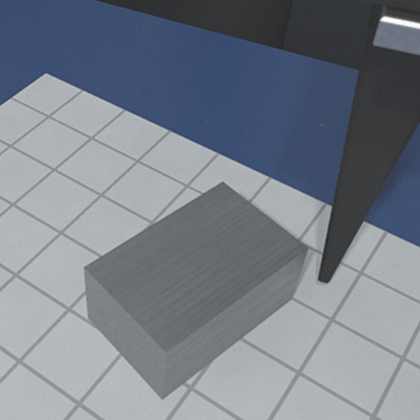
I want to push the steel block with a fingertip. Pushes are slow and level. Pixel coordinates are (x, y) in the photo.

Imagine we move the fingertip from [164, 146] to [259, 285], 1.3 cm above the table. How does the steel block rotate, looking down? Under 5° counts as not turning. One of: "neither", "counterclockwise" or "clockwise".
clockwise
